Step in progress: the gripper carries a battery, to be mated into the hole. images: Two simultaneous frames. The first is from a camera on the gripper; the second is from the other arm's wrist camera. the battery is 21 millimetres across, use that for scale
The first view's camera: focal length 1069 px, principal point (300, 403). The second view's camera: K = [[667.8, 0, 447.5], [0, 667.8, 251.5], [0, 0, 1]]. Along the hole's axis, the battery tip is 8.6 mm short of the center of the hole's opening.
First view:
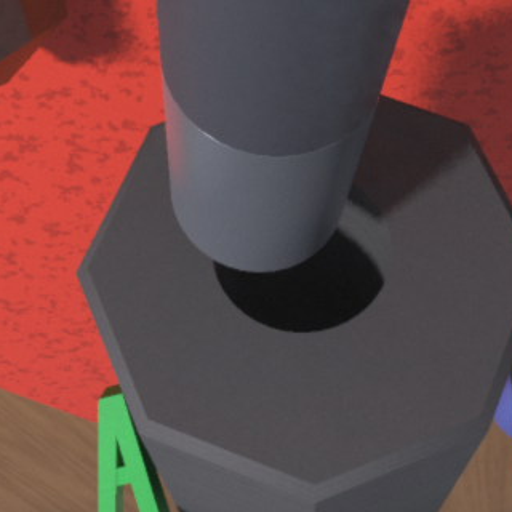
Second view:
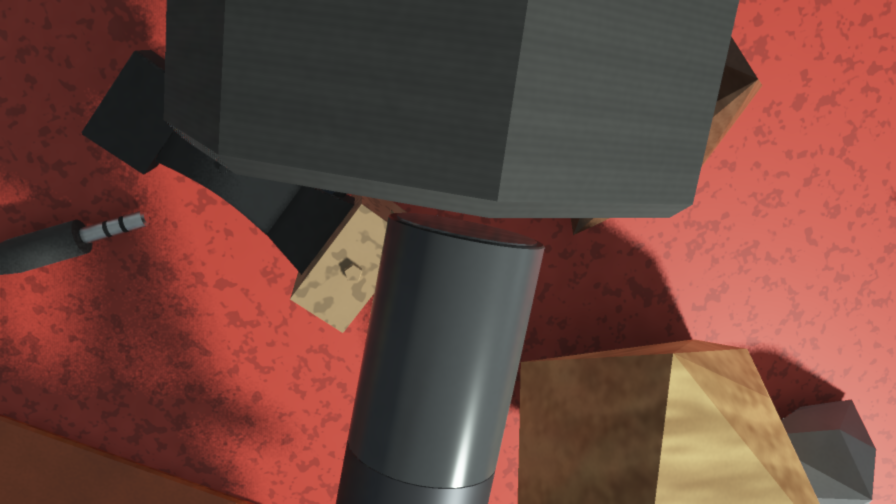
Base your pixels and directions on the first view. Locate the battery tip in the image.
(258, 190)

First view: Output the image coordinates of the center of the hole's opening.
(301, 248)

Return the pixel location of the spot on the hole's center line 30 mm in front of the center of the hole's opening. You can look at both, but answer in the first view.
(303, 118)

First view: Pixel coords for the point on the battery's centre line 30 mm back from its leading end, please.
(273, 60)

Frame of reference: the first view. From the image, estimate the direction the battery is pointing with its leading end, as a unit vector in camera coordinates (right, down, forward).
[-0.09, 0.21, 0.97]

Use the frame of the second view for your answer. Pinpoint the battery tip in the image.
(467, 227)

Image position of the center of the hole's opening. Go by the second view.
(440, 163)

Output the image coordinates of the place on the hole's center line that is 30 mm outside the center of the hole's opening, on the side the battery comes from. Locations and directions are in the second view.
(412, 385)

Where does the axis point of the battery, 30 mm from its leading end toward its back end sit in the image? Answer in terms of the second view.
(424, 438)

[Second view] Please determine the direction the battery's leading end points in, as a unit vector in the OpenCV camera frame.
[0.19, -0.97, -0.14]

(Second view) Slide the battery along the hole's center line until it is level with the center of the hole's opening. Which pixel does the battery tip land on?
(476, 163)

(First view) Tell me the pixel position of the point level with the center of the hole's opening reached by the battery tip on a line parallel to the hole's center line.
(260, 223)

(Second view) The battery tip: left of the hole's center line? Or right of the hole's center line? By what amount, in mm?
right, 4.4 mm

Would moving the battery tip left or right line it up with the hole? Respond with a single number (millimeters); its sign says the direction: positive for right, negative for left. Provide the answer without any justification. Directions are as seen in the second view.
-4.4

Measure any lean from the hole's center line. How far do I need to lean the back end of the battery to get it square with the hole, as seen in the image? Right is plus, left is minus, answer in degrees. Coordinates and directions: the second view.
3.4°

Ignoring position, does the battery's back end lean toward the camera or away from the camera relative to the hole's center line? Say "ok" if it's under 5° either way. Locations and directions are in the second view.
toward

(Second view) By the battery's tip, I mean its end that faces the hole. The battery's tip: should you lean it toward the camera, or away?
toward

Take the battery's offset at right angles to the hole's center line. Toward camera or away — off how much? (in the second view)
4.7 mm away from the camera.

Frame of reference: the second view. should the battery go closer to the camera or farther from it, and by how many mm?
closer to the camera, 4.7 mm
